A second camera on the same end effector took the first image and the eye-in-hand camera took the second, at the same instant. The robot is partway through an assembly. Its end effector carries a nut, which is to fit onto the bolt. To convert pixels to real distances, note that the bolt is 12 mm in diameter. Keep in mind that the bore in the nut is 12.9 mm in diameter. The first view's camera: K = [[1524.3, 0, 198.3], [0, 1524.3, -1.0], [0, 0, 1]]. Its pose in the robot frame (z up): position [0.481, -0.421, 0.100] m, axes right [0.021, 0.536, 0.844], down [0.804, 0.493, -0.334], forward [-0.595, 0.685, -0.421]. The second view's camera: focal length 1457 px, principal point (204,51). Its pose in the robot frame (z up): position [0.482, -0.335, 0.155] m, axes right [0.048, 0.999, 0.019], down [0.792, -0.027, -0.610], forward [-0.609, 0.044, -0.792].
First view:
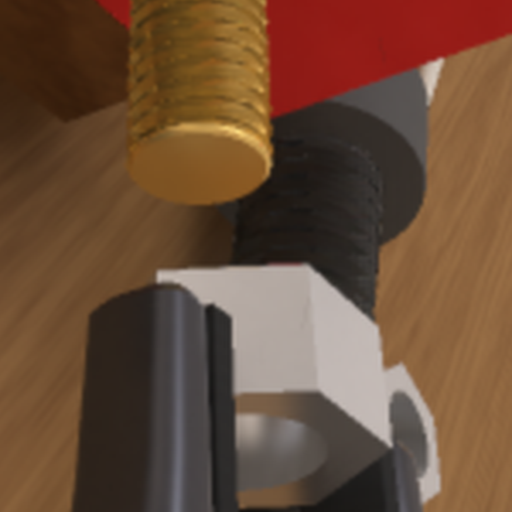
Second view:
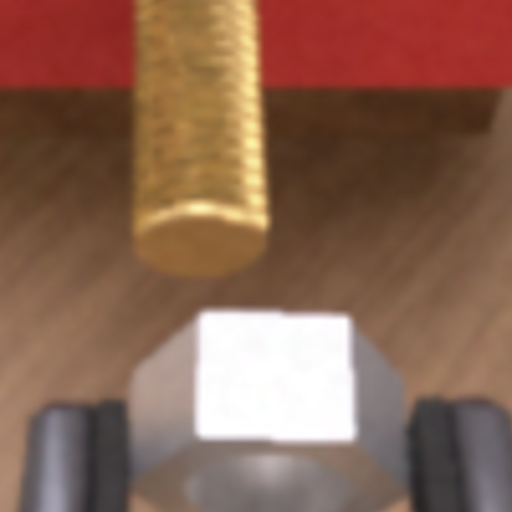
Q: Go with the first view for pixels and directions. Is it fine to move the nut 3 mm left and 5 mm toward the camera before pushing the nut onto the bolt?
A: No. Tilt the nut's rear end 3 degrees away from the camera, pivoting on its leading end. Then make that move, and guide it straight on.
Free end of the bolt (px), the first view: (199,170)
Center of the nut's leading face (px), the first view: (235,329)
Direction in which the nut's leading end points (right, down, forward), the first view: [-0.02, -0.75, 0.66]
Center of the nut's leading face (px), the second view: (268,372)
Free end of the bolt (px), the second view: (200,246)
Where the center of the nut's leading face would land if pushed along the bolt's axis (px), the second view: (262,247)
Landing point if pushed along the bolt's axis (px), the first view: (232,199)
